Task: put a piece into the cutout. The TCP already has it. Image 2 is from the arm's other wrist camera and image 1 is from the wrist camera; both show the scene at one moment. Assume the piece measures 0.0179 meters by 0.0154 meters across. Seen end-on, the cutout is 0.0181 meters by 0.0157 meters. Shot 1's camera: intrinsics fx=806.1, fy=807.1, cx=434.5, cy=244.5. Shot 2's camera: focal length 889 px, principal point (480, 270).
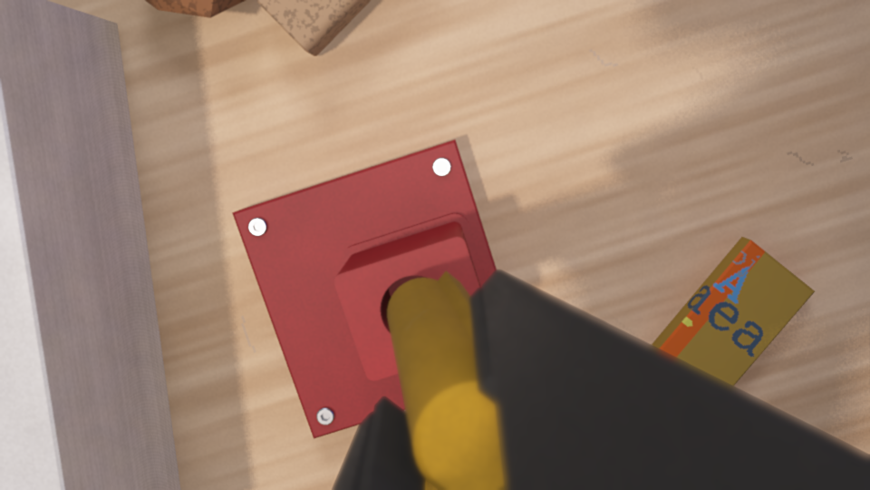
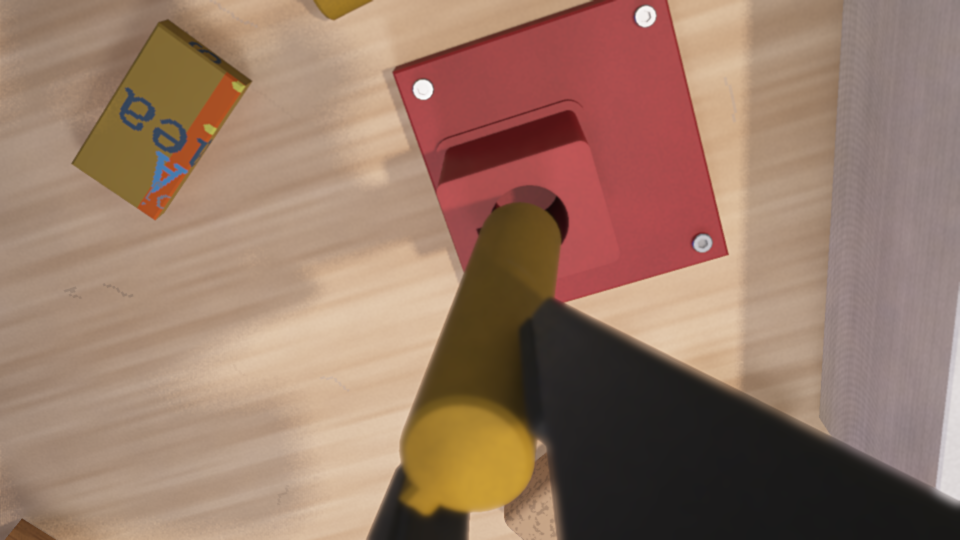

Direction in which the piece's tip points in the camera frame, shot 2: [0.13, -0.36, 0.92]
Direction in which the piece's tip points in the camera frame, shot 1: [-0.10, -0.14, 0.98]
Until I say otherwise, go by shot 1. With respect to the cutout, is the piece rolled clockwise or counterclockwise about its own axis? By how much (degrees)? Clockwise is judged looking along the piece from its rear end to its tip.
Counterclockwise, 32 deg
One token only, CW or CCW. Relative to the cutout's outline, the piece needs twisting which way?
CW
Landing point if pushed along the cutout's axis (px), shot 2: (519, 228)
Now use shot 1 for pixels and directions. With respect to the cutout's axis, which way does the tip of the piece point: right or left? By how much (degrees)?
Left, 6 deg
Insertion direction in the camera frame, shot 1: [0.01, -0.14, 0.99]
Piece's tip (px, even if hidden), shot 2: (520, 239)
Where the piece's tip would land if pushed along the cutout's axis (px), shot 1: (423, 305)
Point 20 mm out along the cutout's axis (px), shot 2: (533, 259)
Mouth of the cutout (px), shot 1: (415, 309)
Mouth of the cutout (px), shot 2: (529, 223)
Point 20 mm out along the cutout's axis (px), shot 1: (412, 331)
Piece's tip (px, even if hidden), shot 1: (422, 312)
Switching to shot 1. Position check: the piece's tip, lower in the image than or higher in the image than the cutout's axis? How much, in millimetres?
Higher, 1.0 mm
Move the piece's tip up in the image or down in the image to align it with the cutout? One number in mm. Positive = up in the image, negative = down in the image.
-1.0
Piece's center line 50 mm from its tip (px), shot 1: (451, 383)
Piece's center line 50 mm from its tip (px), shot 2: (490, 360)
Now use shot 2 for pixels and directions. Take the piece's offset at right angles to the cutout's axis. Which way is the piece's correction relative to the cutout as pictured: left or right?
Right
